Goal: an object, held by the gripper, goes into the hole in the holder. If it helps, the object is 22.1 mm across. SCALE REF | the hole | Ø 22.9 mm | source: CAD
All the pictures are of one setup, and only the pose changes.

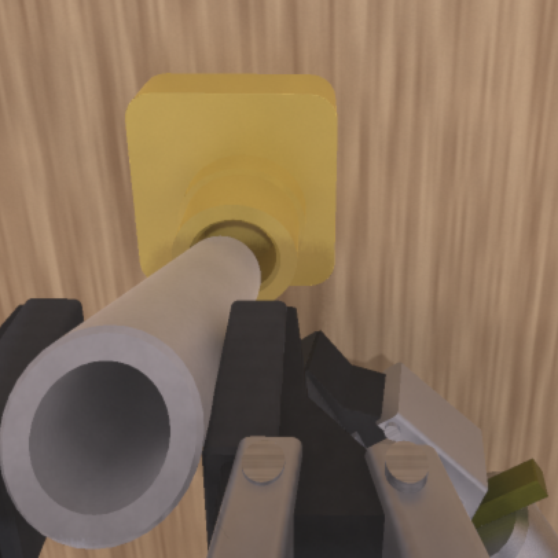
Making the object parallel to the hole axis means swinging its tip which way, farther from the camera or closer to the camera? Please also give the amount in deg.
29° closer
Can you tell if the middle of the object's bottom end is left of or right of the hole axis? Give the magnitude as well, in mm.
3 mm left
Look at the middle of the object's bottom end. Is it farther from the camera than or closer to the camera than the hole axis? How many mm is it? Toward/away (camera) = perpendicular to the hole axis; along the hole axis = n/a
2 mm farther
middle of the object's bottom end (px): [218, 279]
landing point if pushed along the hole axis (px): [222, 263]

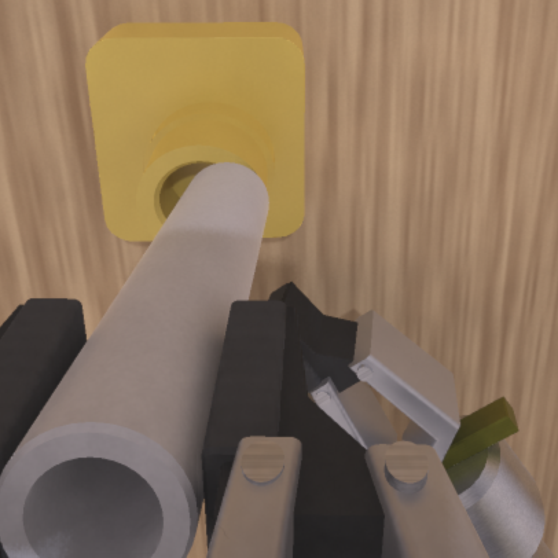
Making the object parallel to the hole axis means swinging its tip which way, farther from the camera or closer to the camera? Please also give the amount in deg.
10° closer
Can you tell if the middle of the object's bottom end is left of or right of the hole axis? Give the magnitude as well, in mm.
7 mm right
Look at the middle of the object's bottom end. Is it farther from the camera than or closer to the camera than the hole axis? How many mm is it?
3 mm closer
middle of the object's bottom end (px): [227, 202]
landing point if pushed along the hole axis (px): [228, 197]

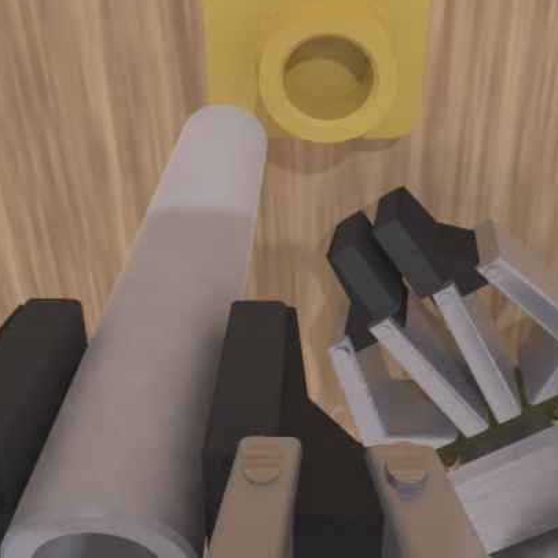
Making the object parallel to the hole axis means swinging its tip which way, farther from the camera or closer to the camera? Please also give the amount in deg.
2° farther
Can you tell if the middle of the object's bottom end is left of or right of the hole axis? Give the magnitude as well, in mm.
24 mm left
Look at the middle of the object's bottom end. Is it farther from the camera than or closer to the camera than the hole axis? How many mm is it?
21 mm farther
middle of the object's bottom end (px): [224, 142]
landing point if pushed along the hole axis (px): [224, 141]

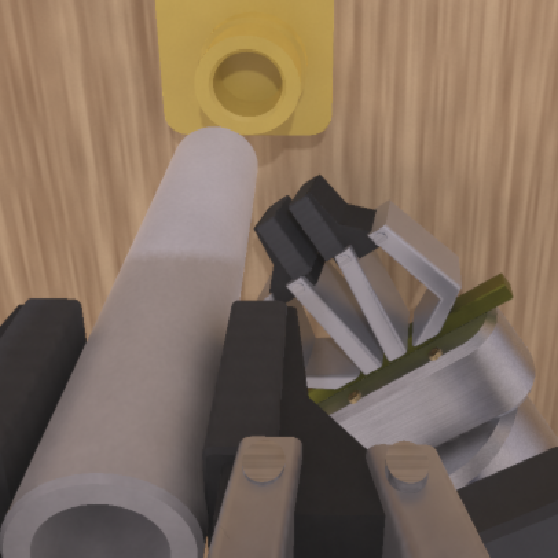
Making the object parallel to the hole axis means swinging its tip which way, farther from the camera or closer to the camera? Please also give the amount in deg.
2° closer
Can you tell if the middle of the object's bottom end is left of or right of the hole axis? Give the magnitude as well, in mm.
1 mm left
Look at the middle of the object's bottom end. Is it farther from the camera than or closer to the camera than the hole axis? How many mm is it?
8 mm farther
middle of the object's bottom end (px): [215, 165]
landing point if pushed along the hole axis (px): [236, 105]

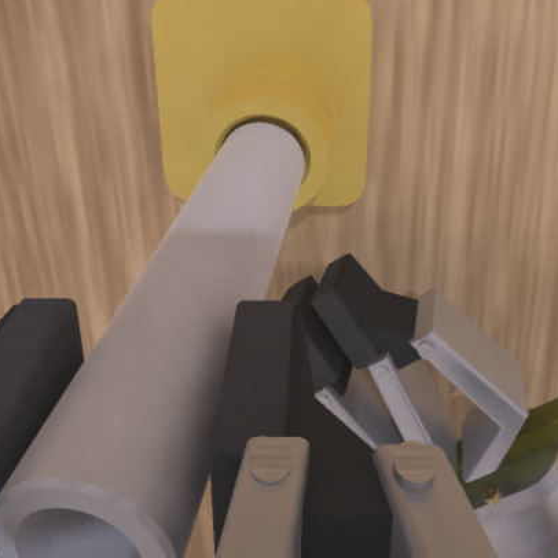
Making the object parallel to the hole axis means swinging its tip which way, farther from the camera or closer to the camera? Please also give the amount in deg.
2° farther
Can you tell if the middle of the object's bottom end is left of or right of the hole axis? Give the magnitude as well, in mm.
0 mm
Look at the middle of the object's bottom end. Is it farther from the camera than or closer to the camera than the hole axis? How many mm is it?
0 mm
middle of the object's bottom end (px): [262, 161]
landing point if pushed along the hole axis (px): [263, 159]

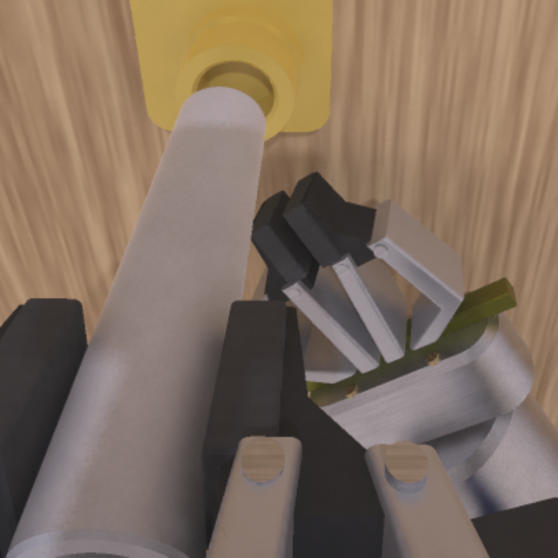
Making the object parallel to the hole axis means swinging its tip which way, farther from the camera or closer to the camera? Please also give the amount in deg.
0°
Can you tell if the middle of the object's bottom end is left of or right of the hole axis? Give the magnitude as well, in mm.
2 mm left
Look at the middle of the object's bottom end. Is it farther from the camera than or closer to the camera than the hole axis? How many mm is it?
6 mm closer
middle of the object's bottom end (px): [222, 124]
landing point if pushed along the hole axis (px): [233, 80]
